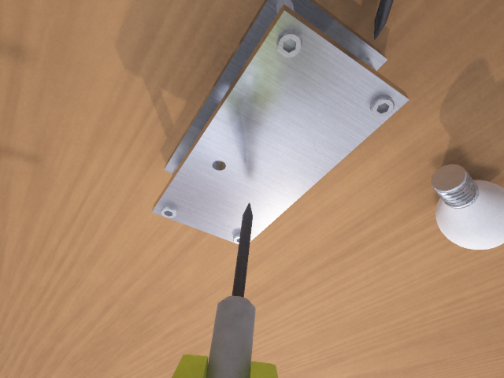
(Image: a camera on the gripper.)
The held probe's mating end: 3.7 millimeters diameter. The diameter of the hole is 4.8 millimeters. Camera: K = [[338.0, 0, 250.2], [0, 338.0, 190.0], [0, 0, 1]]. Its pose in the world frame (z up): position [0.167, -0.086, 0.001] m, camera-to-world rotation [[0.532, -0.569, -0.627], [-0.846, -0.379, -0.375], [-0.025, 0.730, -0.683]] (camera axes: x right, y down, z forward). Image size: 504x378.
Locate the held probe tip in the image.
[249, 203]

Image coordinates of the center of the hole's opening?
[219, 165]

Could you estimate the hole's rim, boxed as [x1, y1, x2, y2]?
[212, 160, 225, 170]

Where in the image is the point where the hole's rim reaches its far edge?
[218, 170]

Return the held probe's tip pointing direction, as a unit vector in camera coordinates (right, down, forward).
[0.10, -0.79, 0.61]

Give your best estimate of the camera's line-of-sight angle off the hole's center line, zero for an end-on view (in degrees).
43 degrees

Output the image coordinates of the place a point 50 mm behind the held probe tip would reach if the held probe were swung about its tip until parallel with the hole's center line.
[244, 348]

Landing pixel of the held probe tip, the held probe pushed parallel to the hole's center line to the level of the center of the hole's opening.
[249, 189]

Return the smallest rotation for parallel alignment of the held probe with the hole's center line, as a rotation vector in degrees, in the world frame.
[1, 7, 0]

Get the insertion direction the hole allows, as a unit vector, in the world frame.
[0.00, 0.00, -1.00]

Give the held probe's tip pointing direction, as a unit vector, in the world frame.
[0.12, -0.01, -0.99]

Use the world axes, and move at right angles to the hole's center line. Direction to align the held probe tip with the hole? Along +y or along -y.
+y

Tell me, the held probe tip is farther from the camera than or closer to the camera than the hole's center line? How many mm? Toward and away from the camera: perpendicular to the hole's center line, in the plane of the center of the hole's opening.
farther, 11 mm

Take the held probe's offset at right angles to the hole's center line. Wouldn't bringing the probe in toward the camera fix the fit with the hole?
Yes

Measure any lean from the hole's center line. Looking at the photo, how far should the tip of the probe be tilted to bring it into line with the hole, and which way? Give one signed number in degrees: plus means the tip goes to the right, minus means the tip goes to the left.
-4°

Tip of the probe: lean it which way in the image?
Left

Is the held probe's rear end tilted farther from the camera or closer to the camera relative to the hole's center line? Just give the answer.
farther

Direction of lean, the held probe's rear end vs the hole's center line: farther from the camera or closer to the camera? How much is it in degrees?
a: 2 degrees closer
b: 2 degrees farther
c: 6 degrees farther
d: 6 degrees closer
c
